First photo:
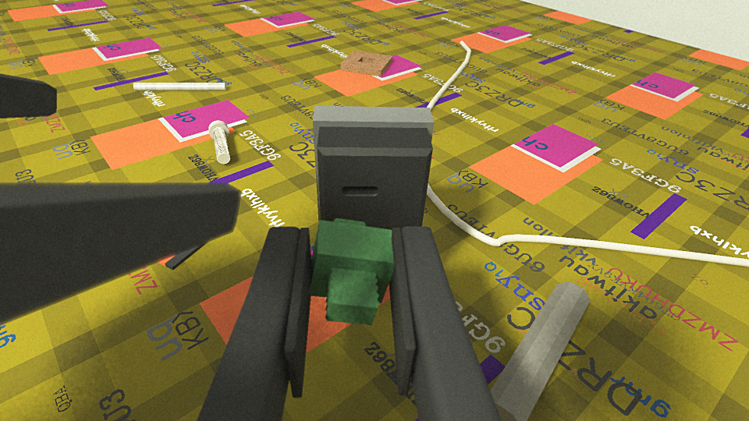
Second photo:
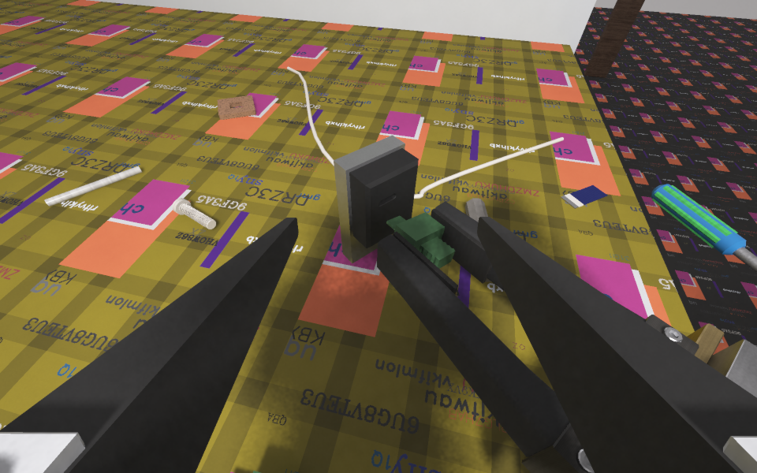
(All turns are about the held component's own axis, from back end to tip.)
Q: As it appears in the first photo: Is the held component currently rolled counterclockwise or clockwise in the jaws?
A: Clockwise
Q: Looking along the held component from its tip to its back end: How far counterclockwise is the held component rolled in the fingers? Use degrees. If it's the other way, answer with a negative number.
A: +11
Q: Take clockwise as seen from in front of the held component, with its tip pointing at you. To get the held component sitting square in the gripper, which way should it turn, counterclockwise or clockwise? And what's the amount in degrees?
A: Clockwise, 11°
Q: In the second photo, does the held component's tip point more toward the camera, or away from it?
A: Away
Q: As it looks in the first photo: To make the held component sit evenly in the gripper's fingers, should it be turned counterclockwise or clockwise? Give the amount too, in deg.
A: Counterclockwise, 11°
